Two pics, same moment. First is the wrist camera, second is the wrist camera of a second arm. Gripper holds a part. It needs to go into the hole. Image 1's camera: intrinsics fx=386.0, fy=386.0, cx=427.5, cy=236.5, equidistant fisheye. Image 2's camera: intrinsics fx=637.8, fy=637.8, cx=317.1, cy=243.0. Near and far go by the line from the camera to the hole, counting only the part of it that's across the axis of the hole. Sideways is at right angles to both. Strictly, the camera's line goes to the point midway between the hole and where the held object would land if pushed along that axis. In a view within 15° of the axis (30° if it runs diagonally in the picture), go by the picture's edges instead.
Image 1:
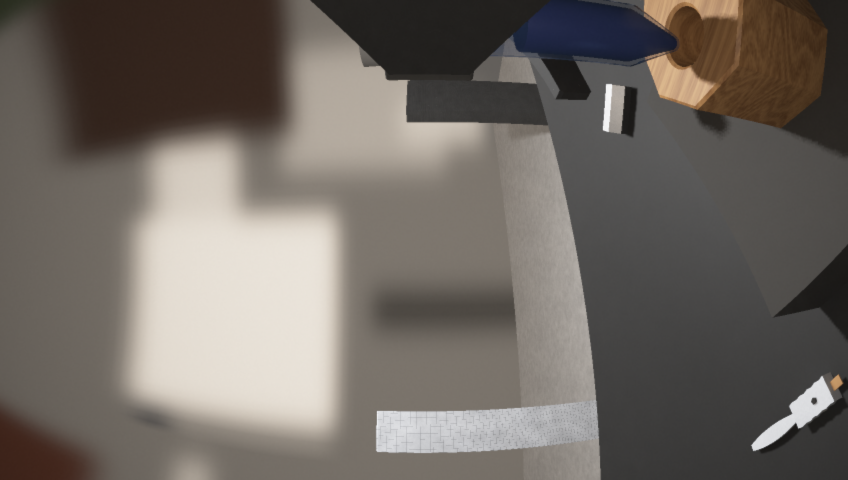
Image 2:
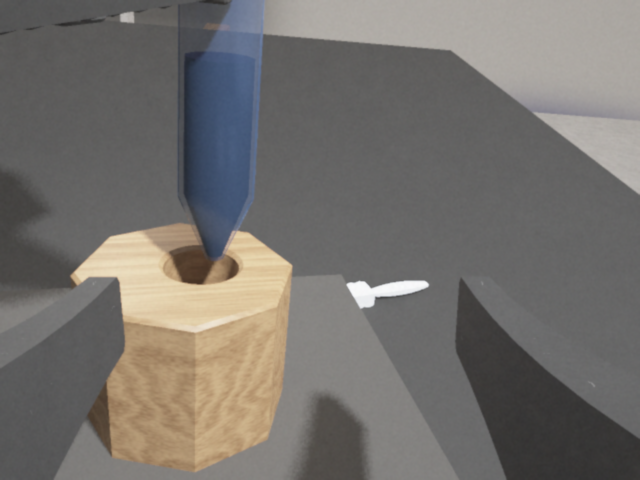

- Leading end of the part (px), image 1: x=675, y=43
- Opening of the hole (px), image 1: x=682, y=35
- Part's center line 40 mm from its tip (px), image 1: x=555, y=25
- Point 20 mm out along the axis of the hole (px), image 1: x=627, y=22
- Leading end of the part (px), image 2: x=214, y=257
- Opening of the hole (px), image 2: x=201, y=263
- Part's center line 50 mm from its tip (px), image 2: x=220, y=56
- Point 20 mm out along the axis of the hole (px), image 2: x=202, y=191
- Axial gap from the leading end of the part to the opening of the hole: 2 mm
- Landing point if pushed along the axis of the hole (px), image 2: x=214, y=263
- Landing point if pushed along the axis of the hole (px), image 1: x=679, y=44
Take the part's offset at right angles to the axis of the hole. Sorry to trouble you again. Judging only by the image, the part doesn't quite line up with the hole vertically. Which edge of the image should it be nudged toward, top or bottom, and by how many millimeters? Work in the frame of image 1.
Top, 3 mm
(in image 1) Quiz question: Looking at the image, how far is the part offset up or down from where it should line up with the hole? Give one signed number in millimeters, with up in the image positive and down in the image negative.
-3 mm
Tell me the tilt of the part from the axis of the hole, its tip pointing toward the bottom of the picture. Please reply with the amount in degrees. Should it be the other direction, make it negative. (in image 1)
-1
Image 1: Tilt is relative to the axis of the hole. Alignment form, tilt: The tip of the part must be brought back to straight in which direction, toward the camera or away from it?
The tip must be brought back 2° toward the camera.
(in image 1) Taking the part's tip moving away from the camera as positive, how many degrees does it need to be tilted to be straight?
-2°
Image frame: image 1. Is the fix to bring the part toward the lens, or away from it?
Toward the lens, 1 mm.
